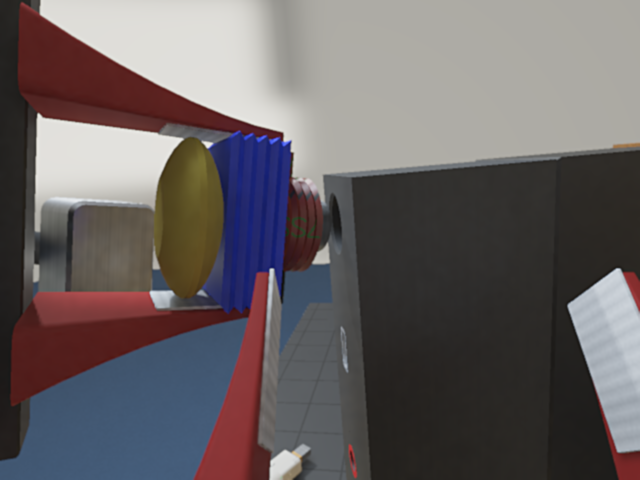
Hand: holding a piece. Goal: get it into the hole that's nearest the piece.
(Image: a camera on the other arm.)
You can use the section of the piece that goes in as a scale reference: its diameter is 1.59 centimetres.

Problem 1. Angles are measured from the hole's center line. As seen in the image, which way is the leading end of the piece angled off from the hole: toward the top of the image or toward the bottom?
bottom
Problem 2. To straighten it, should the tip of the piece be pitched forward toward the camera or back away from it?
The tip should be pitched forward toward the camera.
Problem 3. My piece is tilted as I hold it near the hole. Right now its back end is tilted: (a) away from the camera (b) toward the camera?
b
